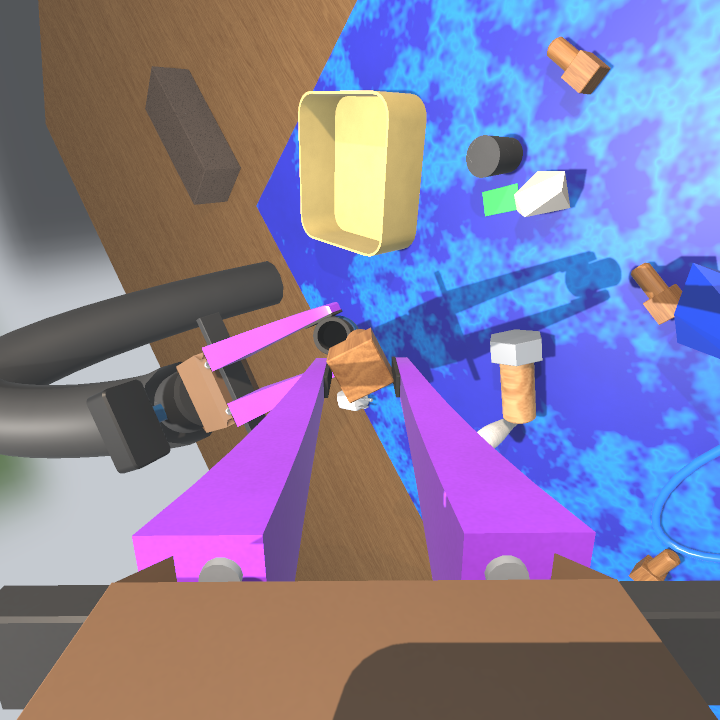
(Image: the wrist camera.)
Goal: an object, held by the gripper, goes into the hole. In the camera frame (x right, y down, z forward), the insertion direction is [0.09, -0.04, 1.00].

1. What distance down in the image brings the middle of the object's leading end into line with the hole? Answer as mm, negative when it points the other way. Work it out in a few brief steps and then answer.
Tip at [360, 342], hole at [332, 335]
Gap along the axis ≈ 4.0 mm
Pushed straight in, it lands at [361, 342]
Its miss has a component of 6.9 px down in the image
Scale that way ≈ 2.17 px/mm
Offset = 6.9 / 2.17 = 3.2 mm
Final answer: -3.2

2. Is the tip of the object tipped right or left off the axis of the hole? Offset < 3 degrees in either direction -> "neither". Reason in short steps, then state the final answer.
Tip at [360, 342]
30 mm back along its center line: [360, 362]
If it were straight, that would be at [354, 343]
The difference has a component of 6.3 px right
At about 2.57 px/mm, that's 6.3 / 2.57 = 2.5 mm
Its rear end leans asin(2.5 / 30) = 5° that way, so its tip points left
Final answer: left

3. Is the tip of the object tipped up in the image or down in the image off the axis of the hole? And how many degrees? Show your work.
Tip at [360, 342]
30 mm back along its center line: [360, 362]
If it were straight, that would be at [354, 343]
The difference has a component of 19.2 px down in the image
At about 2.58 px/mm, that's 19.2 / 2.58 = 7.4 mm
Its rear end leans asin(7.4 / 30) = 14° that way, so its tip points up in the image
Final answer: up, 14 degrees

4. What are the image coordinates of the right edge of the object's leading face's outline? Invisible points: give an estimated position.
[371, 342]

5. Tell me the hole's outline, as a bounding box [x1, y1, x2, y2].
[317, 320, 346, 350]

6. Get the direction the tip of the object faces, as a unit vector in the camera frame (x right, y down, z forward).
[0.00, -0.29, 0.96]

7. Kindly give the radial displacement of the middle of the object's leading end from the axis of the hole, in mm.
13.9 mm
